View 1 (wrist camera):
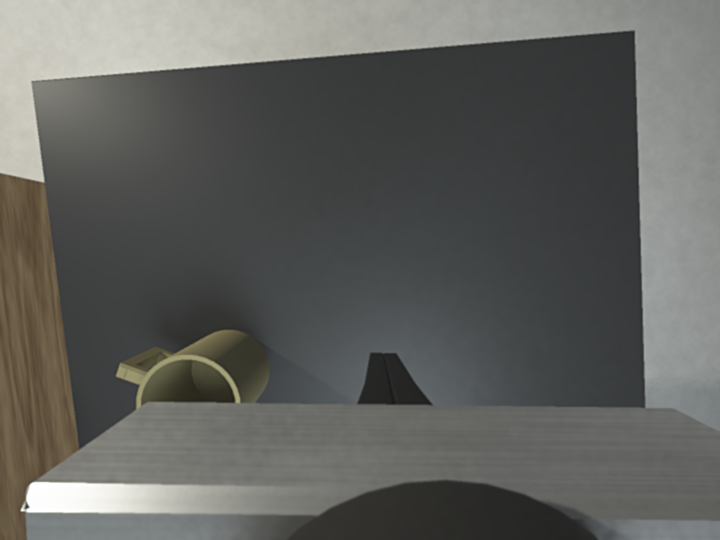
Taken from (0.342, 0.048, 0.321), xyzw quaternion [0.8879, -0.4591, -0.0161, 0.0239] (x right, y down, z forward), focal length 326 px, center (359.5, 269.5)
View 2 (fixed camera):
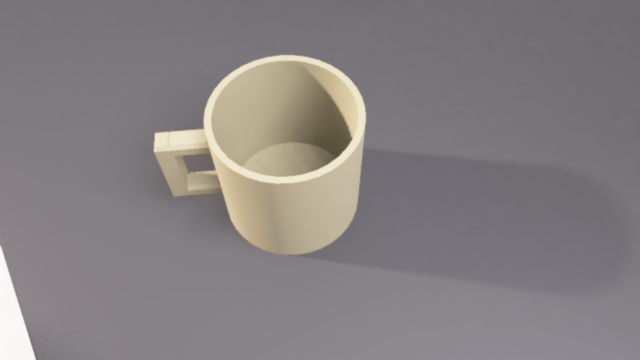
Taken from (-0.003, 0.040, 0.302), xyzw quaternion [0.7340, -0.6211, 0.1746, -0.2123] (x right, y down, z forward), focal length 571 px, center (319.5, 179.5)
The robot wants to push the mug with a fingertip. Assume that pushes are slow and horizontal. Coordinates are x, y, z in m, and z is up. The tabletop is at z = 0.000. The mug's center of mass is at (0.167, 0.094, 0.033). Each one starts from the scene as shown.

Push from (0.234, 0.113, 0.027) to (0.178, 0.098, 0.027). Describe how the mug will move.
It slides along with almost no turn.

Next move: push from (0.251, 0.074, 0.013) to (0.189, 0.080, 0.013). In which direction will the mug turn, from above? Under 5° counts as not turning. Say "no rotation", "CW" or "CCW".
CW

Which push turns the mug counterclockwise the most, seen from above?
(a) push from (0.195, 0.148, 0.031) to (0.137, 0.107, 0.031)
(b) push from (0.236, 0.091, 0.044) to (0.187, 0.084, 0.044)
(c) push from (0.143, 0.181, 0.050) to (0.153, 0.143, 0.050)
(a)

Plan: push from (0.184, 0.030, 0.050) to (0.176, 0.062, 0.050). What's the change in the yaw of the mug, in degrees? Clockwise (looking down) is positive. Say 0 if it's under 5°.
0

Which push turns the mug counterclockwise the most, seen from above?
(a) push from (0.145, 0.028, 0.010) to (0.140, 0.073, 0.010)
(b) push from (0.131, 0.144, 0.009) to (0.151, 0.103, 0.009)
(b)
